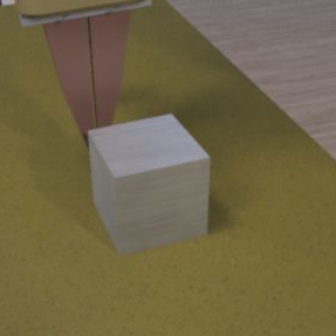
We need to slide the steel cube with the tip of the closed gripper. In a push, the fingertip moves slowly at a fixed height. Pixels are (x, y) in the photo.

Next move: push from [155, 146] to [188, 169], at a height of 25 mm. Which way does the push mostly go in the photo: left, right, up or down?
right

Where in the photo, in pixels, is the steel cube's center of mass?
[146, 182]

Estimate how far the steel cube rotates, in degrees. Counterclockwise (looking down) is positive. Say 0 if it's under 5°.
-23
